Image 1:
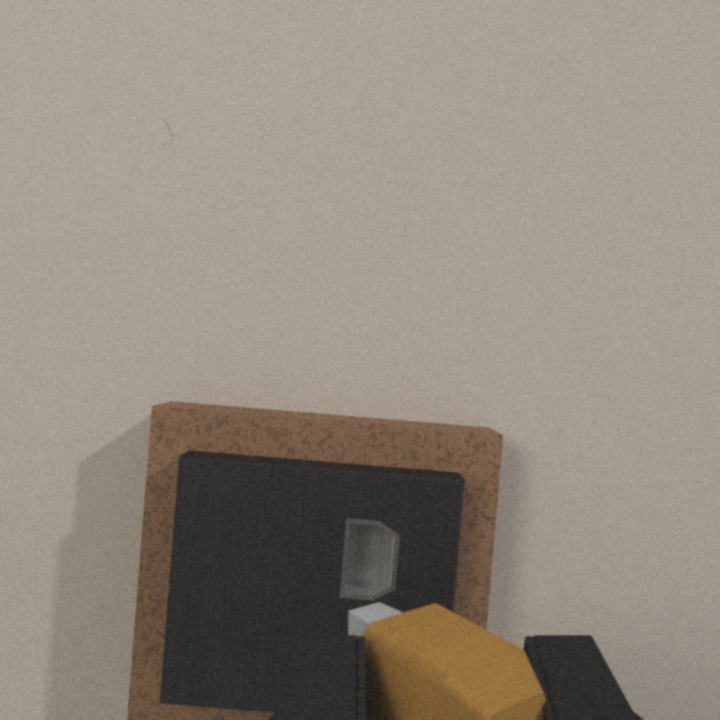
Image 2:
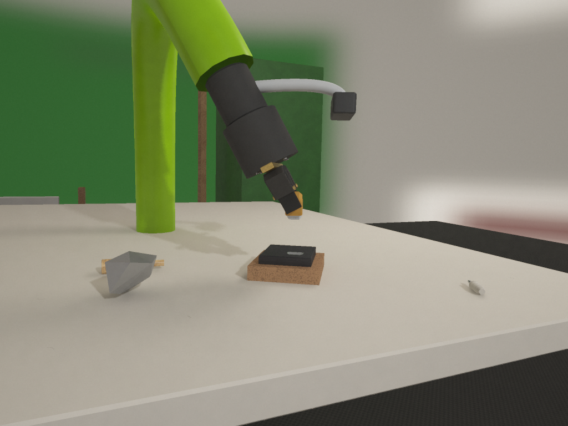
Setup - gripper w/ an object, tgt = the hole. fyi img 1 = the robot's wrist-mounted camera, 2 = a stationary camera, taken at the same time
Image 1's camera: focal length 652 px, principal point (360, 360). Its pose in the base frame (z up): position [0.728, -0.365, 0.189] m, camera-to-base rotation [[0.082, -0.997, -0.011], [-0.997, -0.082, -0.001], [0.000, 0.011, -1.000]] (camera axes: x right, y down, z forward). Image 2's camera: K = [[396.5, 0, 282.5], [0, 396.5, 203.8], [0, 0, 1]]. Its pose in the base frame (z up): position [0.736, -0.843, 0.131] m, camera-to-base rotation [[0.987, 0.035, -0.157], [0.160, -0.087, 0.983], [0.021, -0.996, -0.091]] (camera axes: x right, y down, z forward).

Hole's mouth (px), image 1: (370, 560)
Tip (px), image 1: (373, 650)
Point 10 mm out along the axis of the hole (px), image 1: (370, 573)
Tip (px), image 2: (294, 216)
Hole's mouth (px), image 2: (295, 253)
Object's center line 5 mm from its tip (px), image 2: (294, 213)
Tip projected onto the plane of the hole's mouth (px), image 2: (293, 253)
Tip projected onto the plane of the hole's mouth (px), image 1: (369, 567)
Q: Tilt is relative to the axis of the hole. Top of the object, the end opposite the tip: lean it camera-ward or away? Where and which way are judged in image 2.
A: Away
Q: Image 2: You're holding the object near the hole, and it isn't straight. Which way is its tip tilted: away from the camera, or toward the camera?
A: away
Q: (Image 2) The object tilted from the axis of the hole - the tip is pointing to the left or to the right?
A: Right
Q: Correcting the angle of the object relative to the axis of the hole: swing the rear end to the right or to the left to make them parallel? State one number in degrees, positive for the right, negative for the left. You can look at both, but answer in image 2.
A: 3
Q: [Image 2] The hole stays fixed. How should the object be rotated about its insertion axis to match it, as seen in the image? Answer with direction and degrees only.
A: clockwise 5 degrees
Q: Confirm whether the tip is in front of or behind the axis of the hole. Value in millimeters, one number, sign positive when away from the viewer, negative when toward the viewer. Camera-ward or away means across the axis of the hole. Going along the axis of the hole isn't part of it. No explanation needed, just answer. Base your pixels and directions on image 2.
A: 0
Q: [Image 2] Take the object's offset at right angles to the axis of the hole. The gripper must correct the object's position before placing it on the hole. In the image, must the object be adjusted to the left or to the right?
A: To the right
